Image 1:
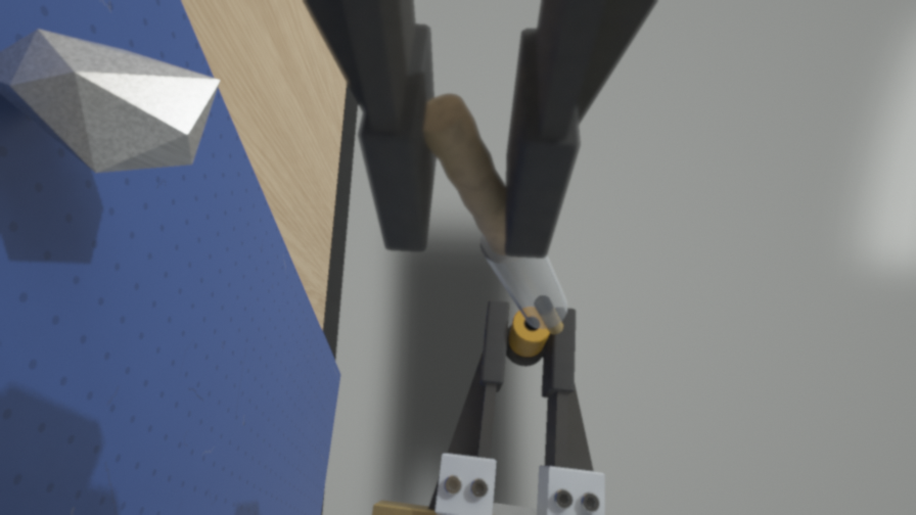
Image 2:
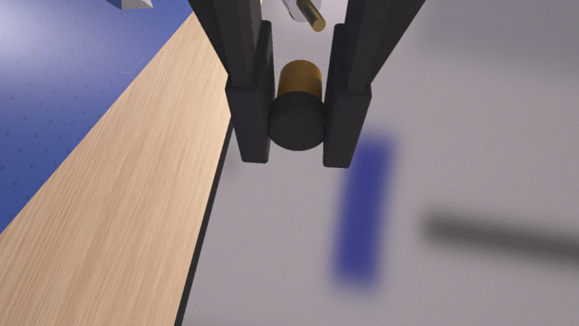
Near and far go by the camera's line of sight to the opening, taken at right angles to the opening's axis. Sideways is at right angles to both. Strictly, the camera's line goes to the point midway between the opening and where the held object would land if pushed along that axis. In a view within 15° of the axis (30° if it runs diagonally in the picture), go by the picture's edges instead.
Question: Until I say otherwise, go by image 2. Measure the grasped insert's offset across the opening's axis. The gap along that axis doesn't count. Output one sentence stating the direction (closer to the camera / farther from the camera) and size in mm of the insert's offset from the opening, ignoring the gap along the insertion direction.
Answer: The insert is 7.5 mm closer to the camera.
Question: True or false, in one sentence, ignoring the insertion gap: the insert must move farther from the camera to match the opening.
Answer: True, it must move farther from the camera.
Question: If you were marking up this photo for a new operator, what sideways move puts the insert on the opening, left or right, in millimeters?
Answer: Left, 5.1 mm
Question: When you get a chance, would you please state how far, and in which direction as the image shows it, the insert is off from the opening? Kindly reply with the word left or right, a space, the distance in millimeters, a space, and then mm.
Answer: right 5.1 mm
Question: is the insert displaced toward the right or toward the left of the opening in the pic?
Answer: toward the right
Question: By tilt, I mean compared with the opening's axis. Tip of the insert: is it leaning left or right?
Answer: Right.
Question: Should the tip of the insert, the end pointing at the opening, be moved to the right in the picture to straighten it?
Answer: No
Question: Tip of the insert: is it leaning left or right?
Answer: Right.
